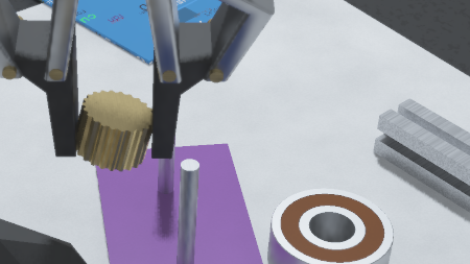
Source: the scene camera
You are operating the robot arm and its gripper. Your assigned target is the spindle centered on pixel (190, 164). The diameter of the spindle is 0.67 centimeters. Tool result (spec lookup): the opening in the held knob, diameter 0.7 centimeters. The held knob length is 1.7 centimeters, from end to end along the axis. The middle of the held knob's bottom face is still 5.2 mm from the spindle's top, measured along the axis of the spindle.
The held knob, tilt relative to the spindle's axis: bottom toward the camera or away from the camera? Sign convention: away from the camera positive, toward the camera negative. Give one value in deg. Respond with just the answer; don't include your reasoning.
-5

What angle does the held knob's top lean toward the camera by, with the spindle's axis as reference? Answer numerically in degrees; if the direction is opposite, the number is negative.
-5

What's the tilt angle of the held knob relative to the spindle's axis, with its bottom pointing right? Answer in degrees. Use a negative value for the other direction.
-13

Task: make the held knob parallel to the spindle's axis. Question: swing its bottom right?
yes

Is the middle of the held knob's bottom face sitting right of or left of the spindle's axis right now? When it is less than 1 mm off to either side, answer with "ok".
left

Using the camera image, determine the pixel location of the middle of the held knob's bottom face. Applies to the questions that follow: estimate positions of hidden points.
[108, 149]

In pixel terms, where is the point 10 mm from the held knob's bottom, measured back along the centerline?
[114, 126]

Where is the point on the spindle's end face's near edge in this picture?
[190, 170]

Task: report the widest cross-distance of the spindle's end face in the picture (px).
19

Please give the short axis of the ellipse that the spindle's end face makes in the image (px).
12

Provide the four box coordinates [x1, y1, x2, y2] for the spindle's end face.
[180, 159, 199, 170]

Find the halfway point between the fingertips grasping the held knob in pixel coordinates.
[114, 137]

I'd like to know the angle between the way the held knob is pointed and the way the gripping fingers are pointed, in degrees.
17

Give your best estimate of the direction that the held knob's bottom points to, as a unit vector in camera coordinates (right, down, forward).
[-0.23, 0.81, 0.55]

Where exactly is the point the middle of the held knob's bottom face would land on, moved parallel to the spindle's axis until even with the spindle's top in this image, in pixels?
[108, 161]

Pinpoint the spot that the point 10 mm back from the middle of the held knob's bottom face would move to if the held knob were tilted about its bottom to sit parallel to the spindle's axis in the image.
[108, 126]
